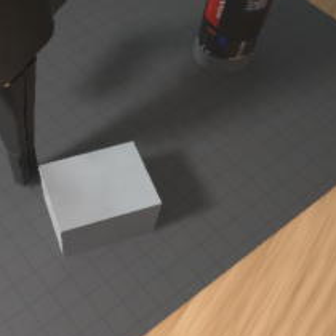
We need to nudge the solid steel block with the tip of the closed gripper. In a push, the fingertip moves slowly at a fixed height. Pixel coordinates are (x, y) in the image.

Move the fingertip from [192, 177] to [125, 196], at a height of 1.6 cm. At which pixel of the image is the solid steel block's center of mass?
[98, 200]

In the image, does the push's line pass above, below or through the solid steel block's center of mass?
Through it

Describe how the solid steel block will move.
It slides along with almost no turn.
